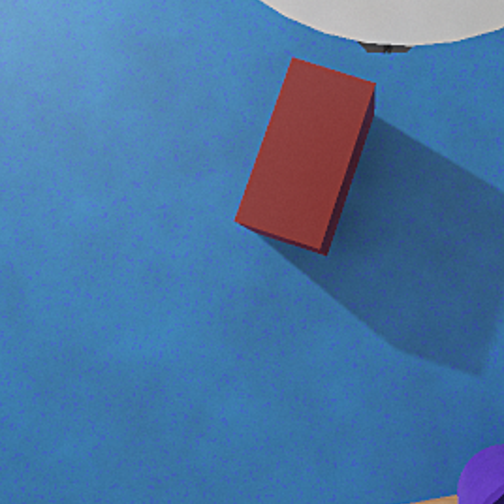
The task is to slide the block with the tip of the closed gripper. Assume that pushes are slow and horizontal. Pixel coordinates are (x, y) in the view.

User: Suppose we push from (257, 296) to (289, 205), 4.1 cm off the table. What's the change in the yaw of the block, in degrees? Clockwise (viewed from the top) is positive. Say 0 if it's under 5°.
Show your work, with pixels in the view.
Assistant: In the view, it goes mostly up.
The center of mass is at (310, 163). Projected to the push's height, it's at (306, 154).
The push's line passes through the center of mass.
Pushing up, through the center of mass, slides it with almost no turn.
Answer: 0
